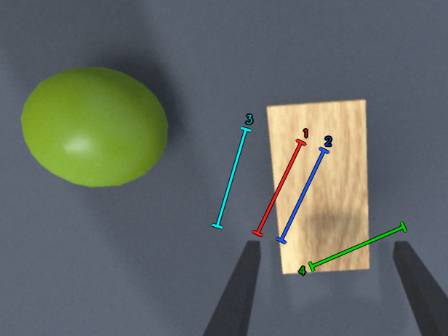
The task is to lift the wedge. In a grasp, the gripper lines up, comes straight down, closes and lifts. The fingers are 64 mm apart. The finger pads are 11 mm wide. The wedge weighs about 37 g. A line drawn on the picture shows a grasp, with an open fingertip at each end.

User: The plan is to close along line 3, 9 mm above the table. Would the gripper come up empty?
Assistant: Yes.
